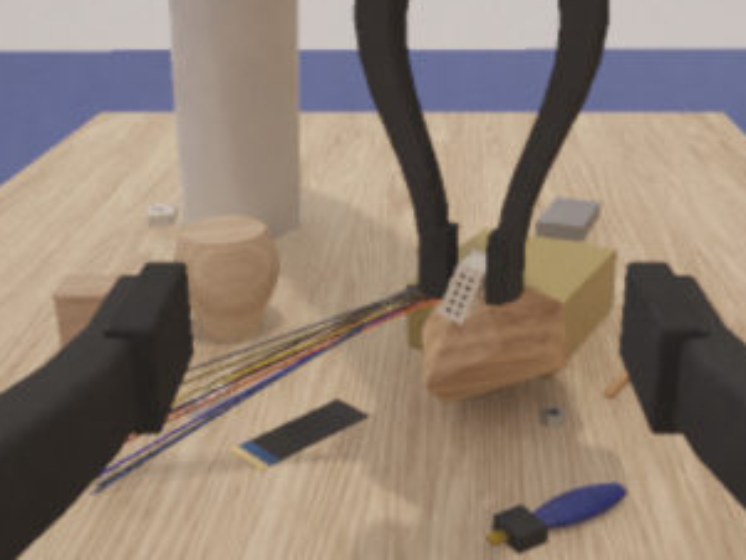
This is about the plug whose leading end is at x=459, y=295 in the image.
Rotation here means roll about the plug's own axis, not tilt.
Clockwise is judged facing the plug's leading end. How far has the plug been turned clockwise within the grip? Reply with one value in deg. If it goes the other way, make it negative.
+20
